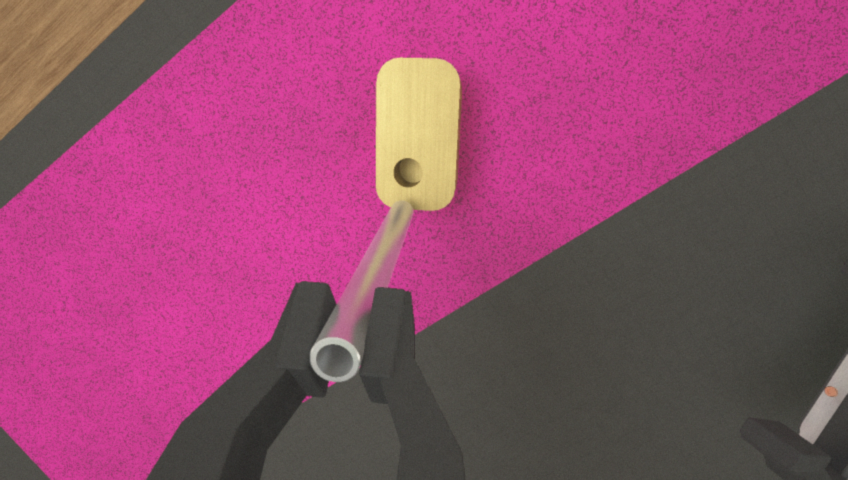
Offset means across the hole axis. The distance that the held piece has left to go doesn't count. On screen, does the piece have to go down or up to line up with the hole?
Up
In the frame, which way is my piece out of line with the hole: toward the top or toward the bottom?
bottom
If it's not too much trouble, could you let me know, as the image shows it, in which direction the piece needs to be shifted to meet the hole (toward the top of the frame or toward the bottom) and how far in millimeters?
Toward the top of the frame, 18.6 mm
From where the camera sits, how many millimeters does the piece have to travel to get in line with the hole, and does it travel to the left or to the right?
2.0 mm, to the right
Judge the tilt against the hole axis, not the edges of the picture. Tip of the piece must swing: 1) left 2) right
2
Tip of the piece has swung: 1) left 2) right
1
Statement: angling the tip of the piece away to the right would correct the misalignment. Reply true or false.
true
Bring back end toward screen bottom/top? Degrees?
Toward screen top, 3°
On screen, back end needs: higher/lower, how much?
Higher, 3°
